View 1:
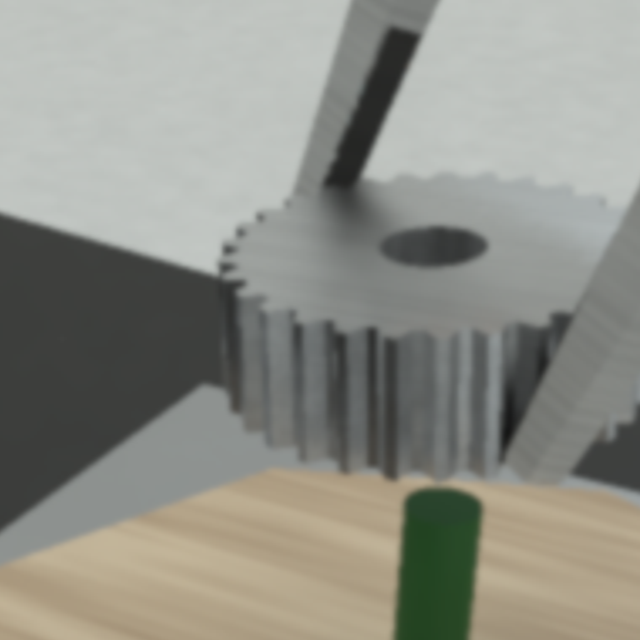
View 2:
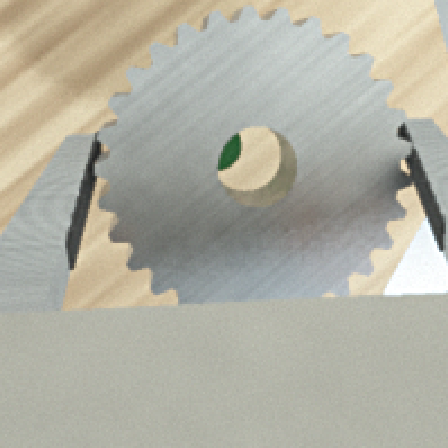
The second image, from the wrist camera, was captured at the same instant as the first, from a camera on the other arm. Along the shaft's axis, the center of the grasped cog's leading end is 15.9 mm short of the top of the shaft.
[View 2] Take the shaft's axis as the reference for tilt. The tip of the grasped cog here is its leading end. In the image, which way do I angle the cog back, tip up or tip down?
Tip up

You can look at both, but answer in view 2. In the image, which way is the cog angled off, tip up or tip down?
Tip down
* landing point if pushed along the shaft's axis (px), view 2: [236, 141]

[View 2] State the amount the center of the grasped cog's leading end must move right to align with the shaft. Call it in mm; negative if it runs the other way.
-4.0

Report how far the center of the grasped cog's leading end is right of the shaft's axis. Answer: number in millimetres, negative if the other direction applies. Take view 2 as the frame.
4.0
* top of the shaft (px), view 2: [216, 146]
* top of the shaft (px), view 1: [443, 505]
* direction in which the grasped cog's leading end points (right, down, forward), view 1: [0.09, 0.84, 0.53]
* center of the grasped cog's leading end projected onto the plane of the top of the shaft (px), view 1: [422, 492]
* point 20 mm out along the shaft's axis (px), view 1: [456, 361]

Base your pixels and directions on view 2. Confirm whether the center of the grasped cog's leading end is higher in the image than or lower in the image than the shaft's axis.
higher
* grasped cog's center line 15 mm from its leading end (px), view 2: [255, 165]
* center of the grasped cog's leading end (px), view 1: [431, 380]
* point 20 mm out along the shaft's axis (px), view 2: [225, 165]
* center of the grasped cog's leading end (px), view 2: [245, 155]
